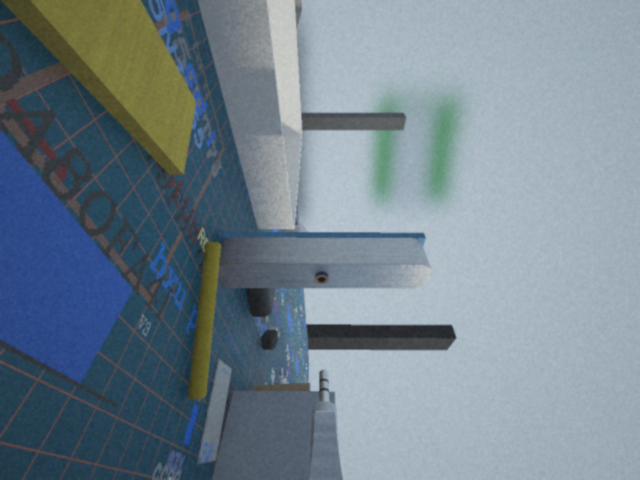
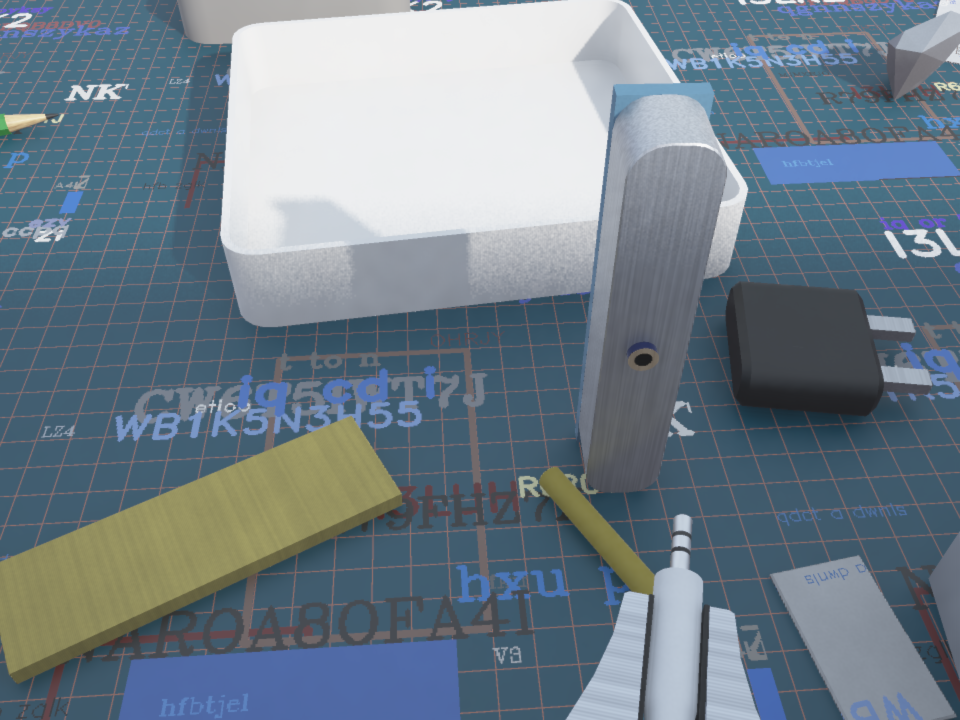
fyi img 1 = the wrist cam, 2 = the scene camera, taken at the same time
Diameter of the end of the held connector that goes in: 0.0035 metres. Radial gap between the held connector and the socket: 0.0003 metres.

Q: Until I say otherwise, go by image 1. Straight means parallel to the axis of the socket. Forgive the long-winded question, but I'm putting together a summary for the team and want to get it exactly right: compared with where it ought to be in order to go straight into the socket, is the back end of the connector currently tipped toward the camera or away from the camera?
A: Toward
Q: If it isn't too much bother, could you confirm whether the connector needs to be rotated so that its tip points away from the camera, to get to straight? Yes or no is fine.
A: No
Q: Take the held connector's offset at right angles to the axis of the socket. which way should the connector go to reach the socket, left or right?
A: left
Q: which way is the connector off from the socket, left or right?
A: right
